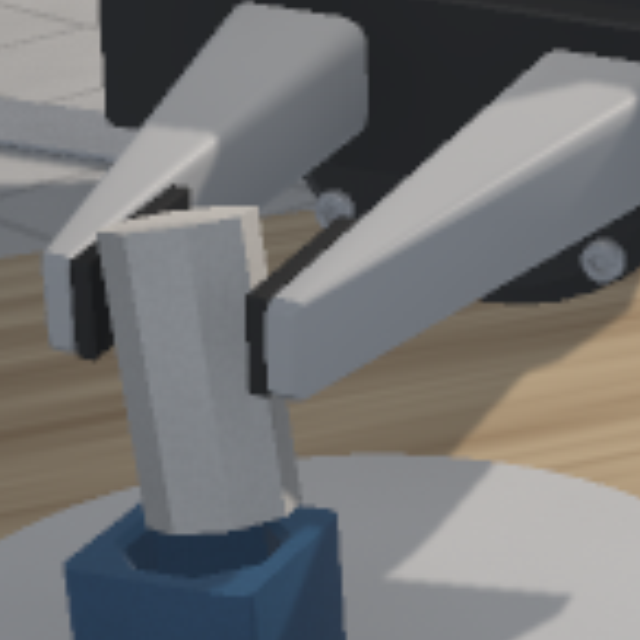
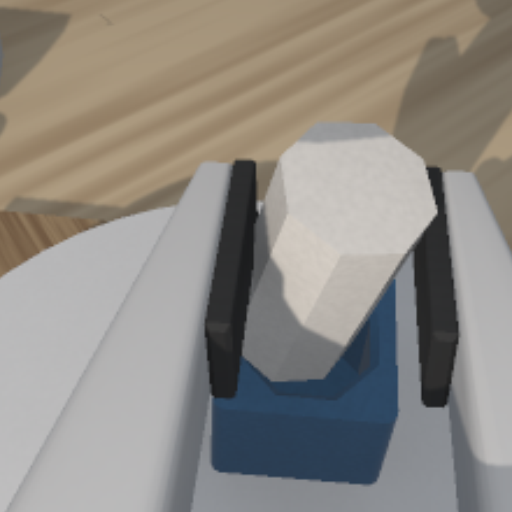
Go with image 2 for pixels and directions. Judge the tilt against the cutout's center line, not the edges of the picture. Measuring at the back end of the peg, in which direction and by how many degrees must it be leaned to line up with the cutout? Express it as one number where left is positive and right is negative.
+9°

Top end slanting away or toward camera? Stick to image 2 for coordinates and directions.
toward

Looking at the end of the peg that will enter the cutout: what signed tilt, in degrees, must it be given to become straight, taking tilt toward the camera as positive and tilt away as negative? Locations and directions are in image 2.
7°

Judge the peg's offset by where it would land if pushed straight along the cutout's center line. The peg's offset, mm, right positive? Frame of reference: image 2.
-2.4 mm
